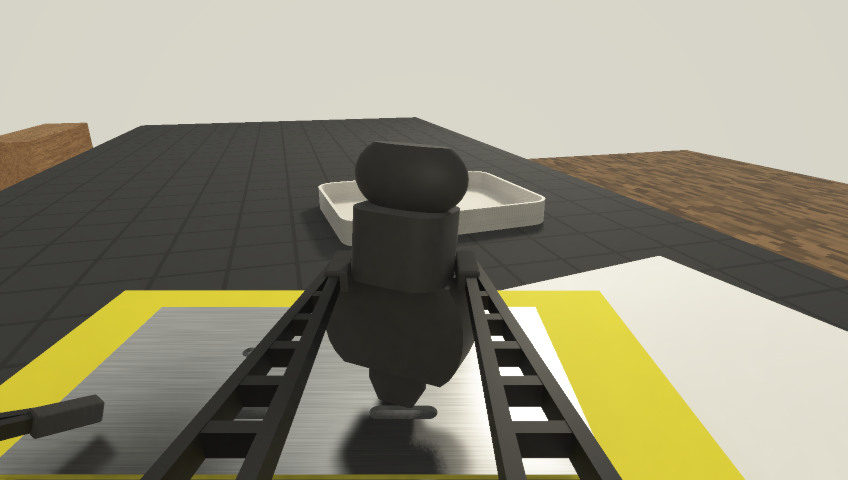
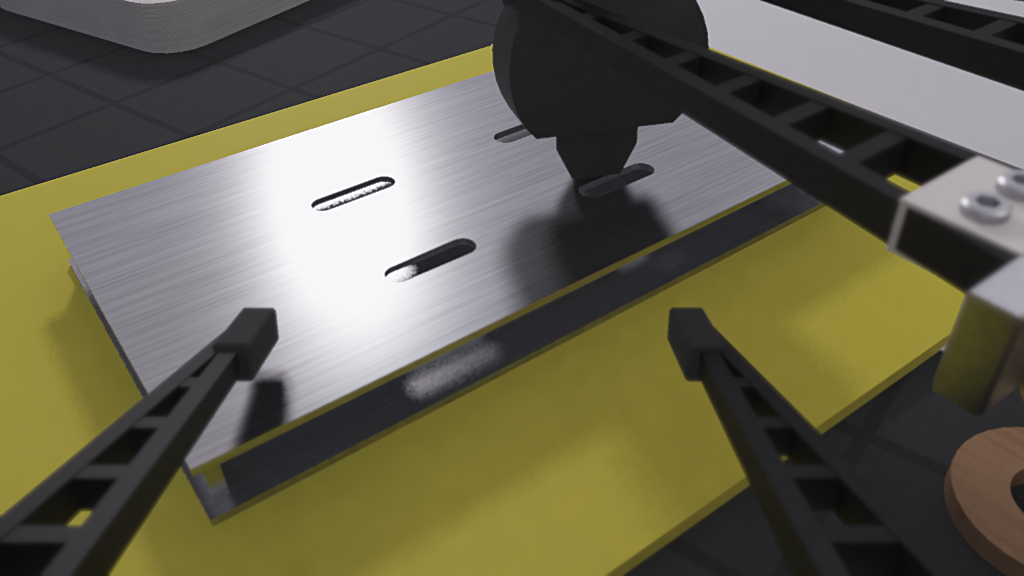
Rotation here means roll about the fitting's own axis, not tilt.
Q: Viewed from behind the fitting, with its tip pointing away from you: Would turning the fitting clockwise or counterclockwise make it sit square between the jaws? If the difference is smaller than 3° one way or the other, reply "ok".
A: counterclockwise
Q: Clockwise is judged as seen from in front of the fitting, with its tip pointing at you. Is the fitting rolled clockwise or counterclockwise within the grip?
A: counterclockwise
